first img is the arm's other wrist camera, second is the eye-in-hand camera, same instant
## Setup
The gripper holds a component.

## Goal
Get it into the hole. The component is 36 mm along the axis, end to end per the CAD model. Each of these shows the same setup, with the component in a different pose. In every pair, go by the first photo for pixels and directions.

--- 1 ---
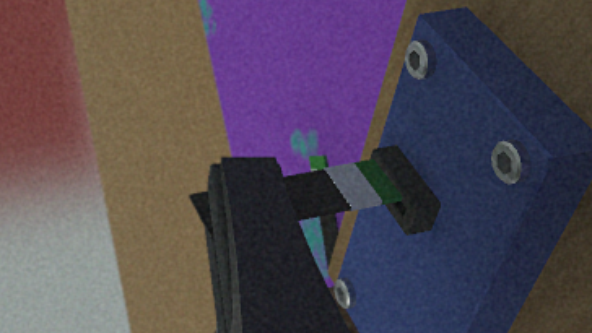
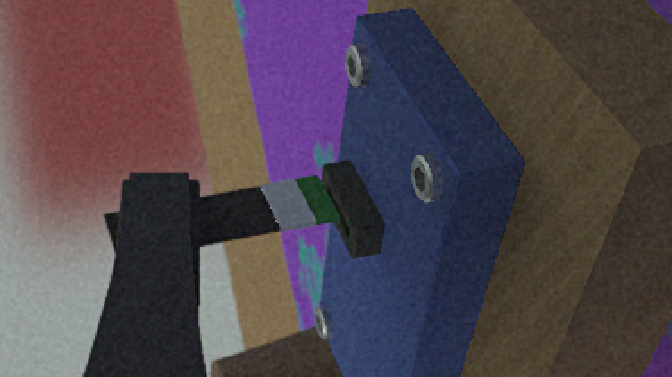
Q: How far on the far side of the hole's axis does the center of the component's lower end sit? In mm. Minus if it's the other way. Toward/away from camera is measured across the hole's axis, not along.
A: -5.3
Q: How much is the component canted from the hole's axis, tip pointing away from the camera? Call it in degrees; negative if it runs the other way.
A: 3
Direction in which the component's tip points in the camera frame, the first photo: [0.96, -0.17, 0.23]

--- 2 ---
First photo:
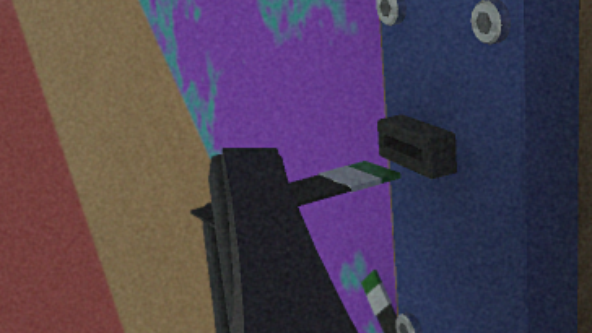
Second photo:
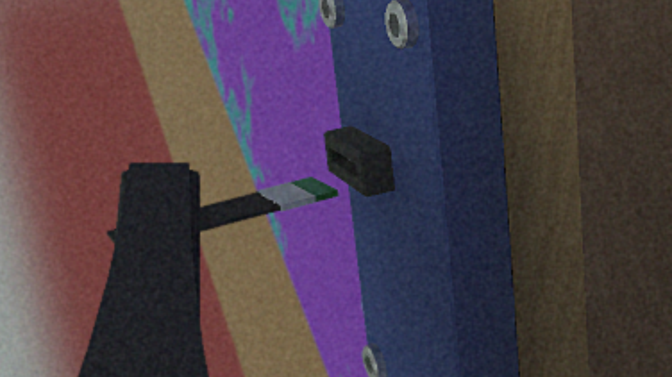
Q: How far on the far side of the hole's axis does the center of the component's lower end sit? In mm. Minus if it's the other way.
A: 3.4
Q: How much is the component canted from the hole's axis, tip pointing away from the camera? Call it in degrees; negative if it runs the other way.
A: 5
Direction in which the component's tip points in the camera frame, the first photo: [0.93, -0.23, 0.27]

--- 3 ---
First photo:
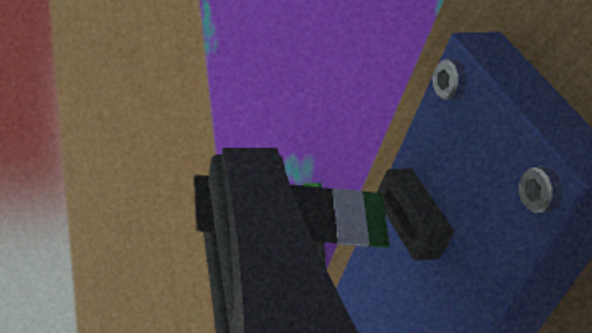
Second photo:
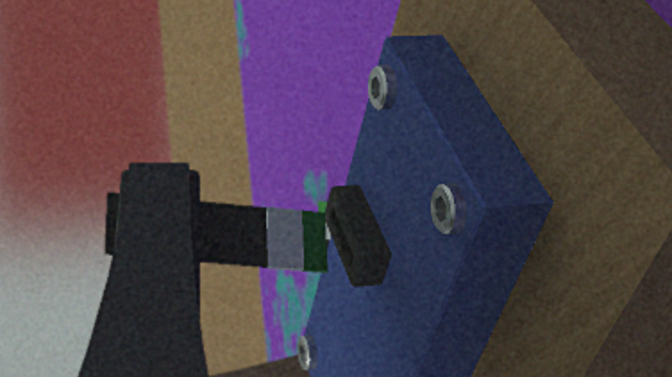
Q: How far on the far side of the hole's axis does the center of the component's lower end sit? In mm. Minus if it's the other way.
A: 1.2
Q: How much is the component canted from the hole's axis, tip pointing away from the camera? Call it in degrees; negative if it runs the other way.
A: 2
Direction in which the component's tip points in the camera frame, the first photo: [0.97, 0.10, 0.23]

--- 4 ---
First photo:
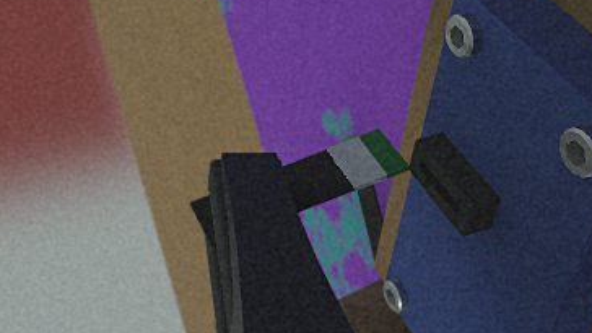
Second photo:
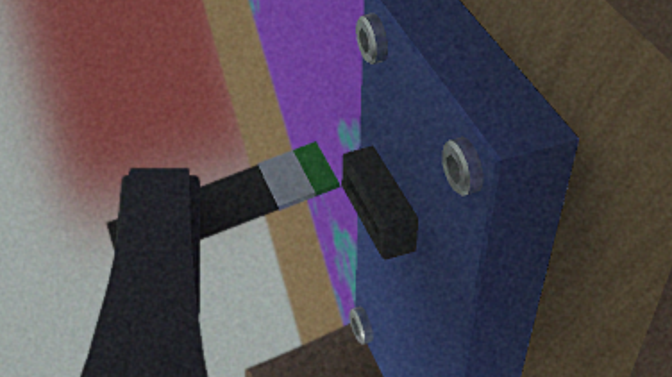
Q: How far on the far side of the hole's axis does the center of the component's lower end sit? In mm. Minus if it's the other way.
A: 8.6
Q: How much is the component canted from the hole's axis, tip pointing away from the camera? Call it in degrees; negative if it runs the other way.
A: -7
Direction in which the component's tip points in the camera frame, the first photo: [0.93, -0.36, 0.03]

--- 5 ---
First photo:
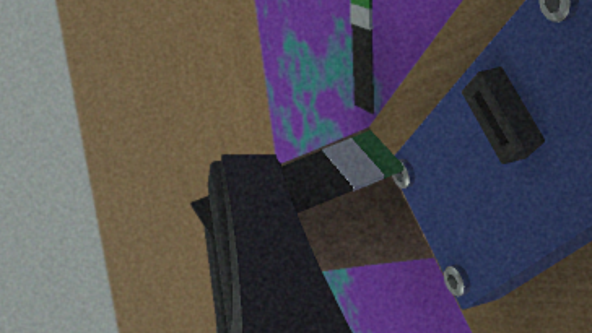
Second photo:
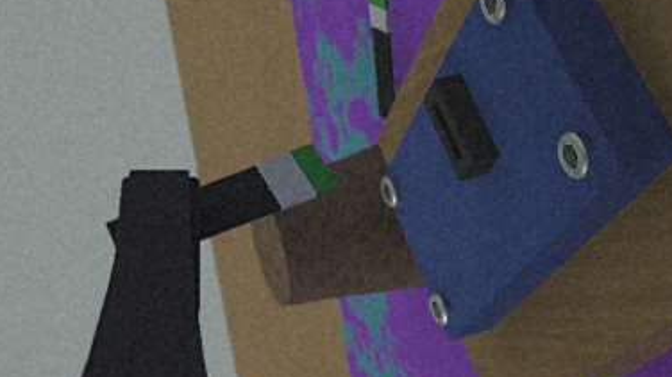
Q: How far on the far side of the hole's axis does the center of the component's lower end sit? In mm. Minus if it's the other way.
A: -1.8
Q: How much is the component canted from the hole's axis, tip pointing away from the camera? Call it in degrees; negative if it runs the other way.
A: -2
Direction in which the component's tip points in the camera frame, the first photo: [0.92, -0.35, 0.16]
